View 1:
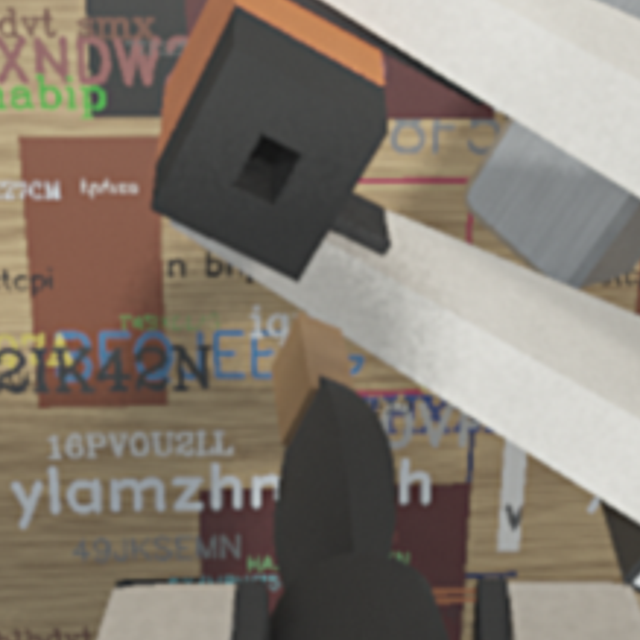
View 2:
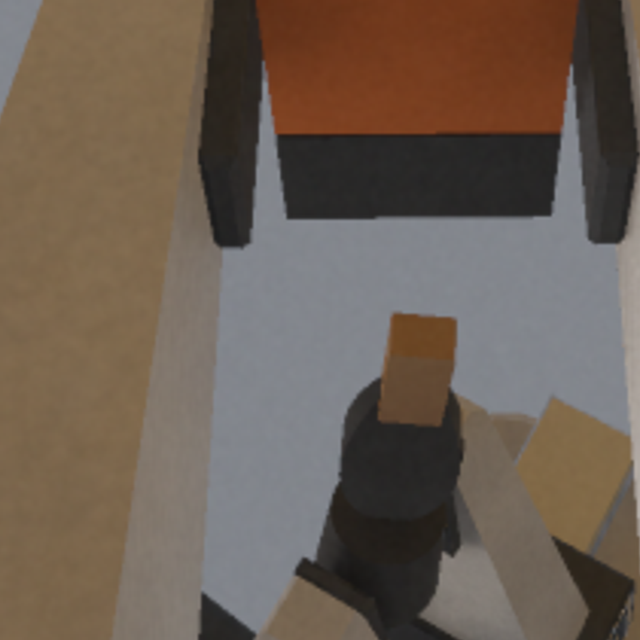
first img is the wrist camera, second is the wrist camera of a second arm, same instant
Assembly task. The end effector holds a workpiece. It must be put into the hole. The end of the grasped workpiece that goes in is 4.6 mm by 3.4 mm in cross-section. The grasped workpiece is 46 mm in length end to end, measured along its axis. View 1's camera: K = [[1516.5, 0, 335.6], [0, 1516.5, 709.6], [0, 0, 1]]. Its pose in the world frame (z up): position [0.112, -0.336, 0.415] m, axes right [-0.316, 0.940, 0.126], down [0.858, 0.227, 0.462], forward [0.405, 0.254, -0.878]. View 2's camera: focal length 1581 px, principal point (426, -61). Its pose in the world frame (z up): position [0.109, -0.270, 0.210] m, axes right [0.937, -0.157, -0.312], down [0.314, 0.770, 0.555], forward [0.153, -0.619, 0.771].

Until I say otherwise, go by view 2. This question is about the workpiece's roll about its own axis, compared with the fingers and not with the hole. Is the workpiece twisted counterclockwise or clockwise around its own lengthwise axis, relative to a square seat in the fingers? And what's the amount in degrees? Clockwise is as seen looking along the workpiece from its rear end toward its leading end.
clockwise, 27°
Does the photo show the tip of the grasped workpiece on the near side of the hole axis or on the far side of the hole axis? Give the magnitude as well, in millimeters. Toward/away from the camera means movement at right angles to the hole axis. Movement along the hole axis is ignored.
near side, 3.3 mm
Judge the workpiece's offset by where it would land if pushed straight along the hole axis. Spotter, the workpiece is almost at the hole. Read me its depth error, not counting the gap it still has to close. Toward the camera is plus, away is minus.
+3.3 mm
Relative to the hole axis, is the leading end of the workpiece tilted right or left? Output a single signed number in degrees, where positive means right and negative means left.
5
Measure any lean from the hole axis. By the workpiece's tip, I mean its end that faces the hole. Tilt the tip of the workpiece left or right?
Left
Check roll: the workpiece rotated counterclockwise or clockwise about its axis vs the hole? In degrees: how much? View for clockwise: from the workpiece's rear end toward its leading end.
counterclockwise, 4°
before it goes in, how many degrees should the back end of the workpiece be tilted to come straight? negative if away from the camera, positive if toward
-2°
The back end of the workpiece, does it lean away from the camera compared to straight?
No
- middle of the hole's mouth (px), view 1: (267, 171)
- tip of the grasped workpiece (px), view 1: (305, 346)
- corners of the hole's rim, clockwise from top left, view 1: (261, 135), (301, 156), (273, 206), (233, 186)
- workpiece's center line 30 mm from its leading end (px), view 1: (349, 606)
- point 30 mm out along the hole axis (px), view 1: (264, 382)
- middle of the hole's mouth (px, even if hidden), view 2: (418, 115)
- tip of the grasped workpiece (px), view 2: (423, 336)
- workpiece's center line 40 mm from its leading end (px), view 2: (381, 545)
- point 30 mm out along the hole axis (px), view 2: (420, 336)
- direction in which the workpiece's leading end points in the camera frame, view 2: [0.09, -0.65, -0.75]
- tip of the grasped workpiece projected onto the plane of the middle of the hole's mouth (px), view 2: (422, 164)
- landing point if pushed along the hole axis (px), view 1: (302, 193)
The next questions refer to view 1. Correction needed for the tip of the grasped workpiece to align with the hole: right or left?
left
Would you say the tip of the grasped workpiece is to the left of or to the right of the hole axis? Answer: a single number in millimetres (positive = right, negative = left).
2.8
